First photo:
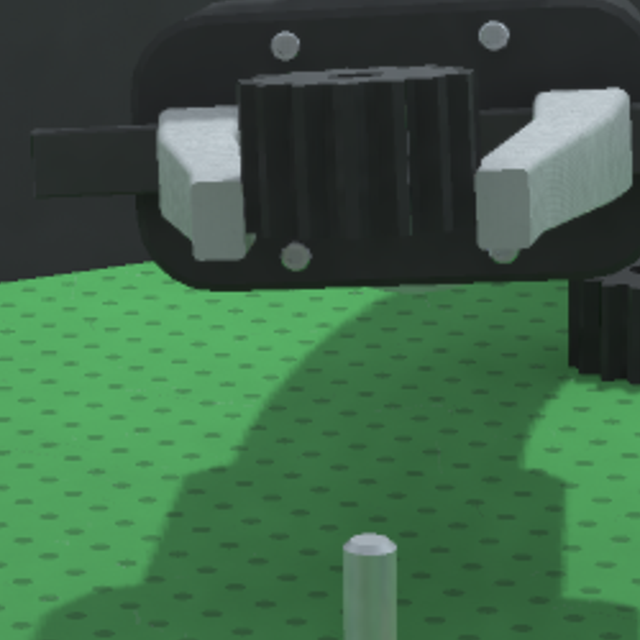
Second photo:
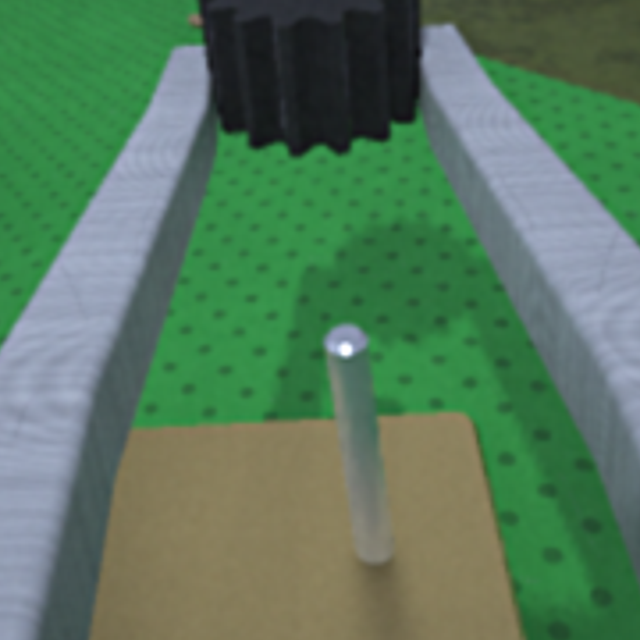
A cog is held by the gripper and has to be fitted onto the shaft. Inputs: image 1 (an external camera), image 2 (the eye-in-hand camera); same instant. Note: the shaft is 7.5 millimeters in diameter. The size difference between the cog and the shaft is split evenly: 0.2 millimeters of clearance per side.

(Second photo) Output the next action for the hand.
Tilt the cog's tail end 2° left and 7° farther from the camera, pivoting on its lower end. Shift the cog 1 mm left and 1 mm farther from the camera. Then slide it straight on.
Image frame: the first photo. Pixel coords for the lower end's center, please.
(362, 225)
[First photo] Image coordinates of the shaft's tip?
(369, 539)
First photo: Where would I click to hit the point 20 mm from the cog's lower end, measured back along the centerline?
(355, 82)
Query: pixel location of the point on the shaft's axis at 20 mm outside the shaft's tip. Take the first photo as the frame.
(368, 403)
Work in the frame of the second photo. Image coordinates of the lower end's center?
(316, 98)
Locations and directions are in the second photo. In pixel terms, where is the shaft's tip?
(345, 335)
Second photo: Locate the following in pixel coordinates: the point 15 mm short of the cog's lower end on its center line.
(309, 13)
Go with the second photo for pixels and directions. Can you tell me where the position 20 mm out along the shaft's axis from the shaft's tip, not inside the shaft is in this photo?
(331, 234)
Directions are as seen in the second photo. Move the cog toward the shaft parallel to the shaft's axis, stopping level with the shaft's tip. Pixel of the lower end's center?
(350, 339)
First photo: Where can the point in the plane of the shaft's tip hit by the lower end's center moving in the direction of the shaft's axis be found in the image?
(364, 536)
